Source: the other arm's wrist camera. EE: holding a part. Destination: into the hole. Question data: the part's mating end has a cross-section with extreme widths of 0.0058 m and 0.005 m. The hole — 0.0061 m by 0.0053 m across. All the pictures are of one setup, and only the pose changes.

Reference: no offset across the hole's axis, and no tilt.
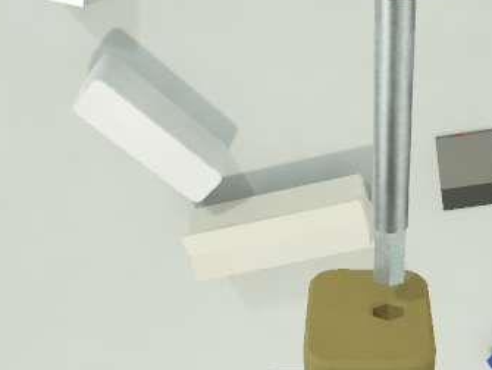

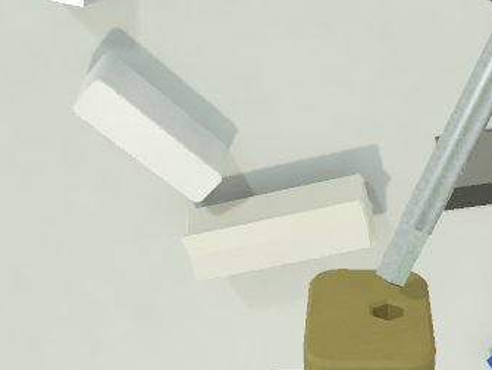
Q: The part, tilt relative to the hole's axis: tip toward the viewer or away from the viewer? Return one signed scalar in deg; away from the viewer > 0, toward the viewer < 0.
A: -14.3
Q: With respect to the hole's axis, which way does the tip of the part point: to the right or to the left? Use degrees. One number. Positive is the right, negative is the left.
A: -24.9
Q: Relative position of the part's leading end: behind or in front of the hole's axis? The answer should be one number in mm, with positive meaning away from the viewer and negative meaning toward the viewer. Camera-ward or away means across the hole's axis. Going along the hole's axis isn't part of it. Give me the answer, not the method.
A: 0

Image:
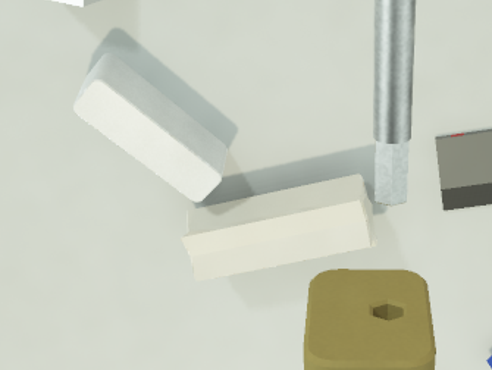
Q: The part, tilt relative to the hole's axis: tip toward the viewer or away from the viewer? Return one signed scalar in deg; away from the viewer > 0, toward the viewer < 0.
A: 0.0
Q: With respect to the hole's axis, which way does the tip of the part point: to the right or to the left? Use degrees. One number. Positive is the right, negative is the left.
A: 0.1
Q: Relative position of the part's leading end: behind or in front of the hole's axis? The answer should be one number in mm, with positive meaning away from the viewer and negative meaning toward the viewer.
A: 0

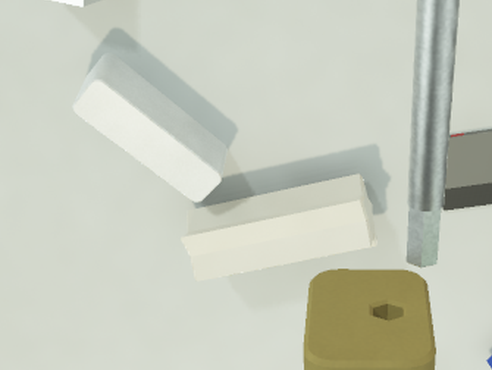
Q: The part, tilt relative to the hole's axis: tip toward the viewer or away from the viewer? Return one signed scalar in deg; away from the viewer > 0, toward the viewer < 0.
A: 1.2
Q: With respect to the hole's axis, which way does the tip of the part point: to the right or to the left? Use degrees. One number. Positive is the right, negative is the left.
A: -0.6
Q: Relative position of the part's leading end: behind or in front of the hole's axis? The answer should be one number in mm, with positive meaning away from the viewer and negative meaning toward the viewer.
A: -2

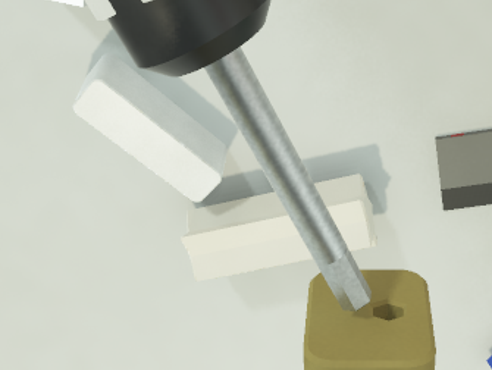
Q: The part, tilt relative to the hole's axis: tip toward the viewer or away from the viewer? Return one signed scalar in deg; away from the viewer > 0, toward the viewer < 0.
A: 2.7
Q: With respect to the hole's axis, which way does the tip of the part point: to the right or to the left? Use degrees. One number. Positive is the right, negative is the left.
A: 25.2
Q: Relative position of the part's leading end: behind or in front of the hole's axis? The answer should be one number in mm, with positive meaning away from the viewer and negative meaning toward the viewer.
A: -3

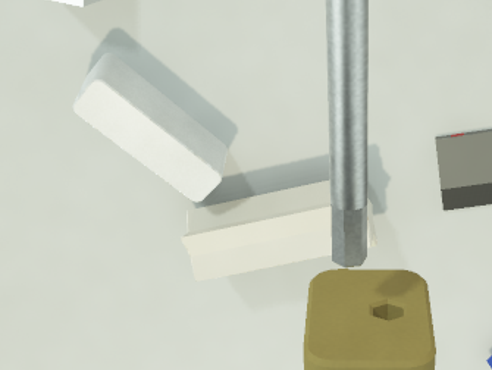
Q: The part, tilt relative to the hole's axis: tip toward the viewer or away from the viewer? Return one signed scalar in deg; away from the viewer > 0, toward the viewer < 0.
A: 0.0
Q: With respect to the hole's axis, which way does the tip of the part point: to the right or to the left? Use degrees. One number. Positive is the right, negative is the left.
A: 0.0
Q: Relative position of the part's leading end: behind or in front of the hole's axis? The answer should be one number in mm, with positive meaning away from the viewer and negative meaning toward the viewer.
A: -4

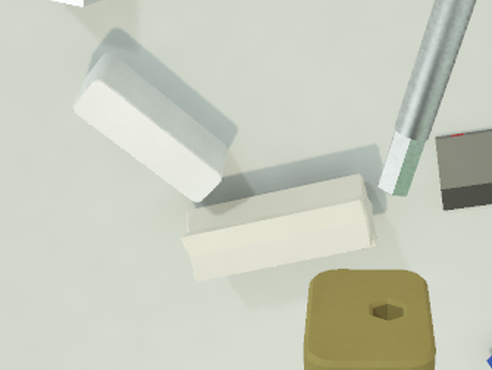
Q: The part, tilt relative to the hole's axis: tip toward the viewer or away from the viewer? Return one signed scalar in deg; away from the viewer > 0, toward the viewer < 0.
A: 0.3
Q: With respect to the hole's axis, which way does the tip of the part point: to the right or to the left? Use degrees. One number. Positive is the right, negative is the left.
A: -16.3
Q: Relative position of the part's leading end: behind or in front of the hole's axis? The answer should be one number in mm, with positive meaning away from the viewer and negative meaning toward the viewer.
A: 7
